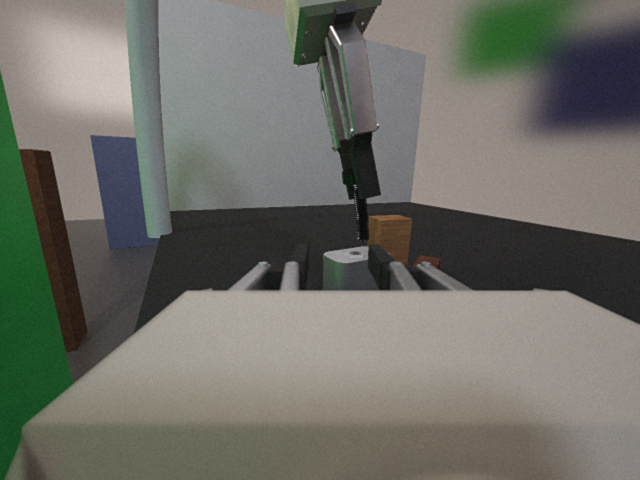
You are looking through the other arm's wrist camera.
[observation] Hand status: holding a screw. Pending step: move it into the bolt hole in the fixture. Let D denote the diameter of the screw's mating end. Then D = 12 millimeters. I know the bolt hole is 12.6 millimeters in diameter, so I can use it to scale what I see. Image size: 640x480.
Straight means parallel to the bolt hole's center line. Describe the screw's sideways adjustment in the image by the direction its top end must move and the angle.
Right, 8°

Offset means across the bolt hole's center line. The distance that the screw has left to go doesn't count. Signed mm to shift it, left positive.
7.2 mm

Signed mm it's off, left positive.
-7.2 mm

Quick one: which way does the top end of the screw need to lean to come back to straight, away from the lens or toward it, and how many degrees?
Away from the lens, 12°
